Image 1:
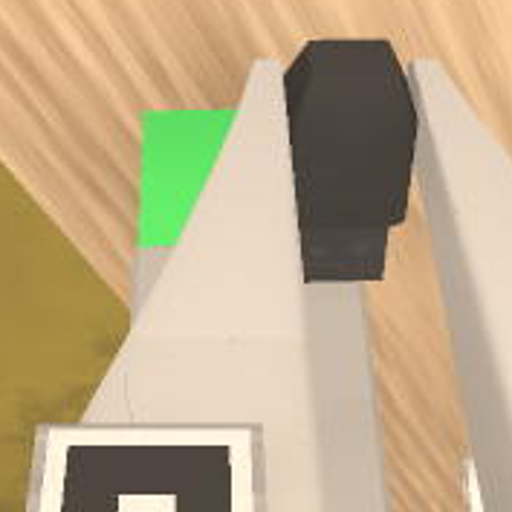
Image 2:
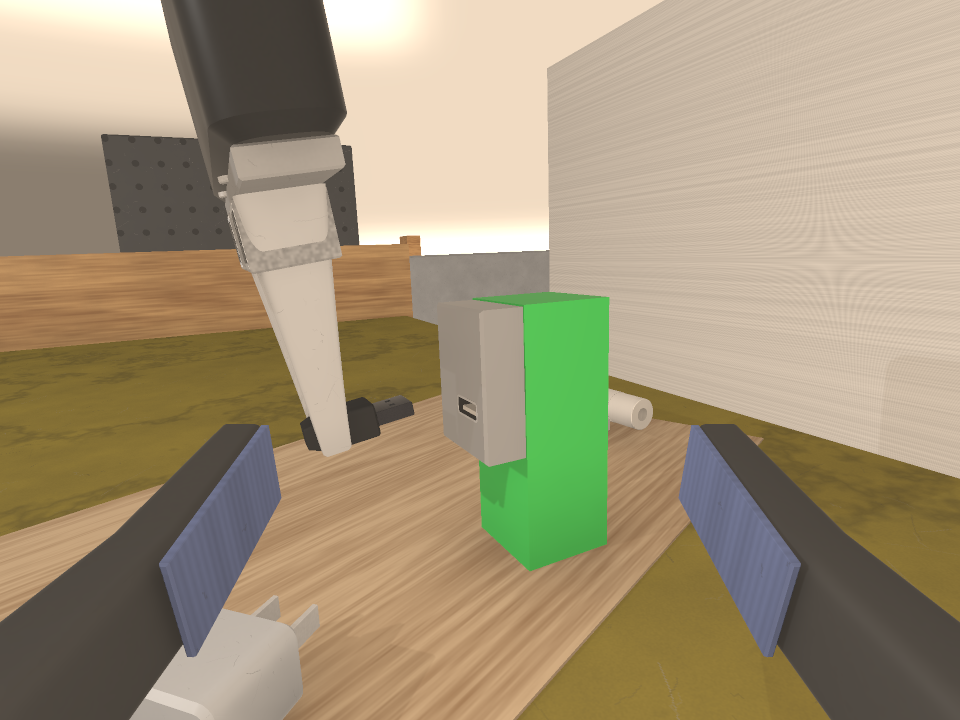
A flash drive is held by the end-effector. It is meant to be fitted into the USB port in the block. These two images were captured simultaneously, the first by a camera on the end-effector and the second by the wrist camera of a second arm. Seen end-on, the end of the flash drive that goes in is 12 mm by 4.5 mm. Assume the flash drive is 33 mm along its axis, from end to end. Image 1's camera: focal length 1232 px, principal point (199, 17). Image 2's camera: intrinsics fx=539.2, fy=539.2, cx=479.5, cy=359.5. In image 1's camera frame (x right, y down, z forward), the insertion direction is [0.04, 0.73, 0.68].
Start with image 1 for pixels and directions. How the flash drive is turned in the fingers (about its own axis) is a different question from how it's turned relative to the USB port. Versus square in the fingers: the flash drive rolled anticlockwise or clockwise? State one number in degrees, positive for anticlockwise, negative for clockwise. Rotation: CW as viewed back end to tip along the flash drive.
2
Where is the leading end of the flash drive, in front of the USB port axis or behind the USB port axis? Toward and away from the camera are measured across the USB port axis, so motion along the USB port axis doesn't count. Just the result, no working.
behind
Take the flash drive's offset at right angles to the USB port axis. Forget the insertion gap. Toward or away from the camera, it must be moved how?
Toward the camera
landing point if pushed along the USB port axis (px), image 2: (447, 397)
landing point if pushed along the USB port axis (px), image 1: (329, 332)
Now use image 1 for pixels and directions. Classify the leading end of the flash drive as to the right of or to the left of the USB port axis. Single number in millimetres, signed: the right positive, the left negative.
15
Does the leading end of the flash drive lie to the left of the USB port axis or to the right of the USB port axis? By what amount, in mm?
right, 15 mm
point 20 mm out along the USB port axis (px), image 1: (209, 244)
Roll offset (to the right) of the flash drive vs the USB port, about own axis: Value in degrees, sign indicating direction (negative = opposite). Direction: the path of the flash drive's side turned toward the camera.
2
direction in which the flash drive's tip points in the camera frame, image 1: [0.00, 0.83, 0.56]
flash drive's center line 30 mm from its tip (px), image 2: (315, 432)
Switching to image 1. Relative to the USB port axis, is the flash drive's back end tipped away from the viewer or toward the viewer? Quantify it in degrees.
away, 8°
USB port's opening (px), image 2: (467, 408)
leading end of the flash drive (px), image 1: (333, 270)
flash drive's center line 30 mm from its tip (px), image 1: (349, 81)
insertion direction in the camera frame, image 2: [0.89, -0.12, 0.44]
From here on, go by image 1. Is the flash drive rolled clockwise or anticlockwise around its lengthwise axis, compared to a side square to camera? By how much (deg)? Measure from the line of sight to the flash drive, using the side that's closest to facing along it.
anticlockwise, 11°
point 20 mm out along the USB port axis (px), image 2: (406, 419)
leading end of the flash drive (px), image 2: (407, 404)
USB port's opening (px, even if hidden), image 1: (214, 335)
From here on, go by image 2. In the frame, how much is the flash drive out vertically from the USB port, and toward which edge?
5 mm, toward the top edge
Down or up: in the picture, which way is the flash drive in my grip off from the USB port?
up
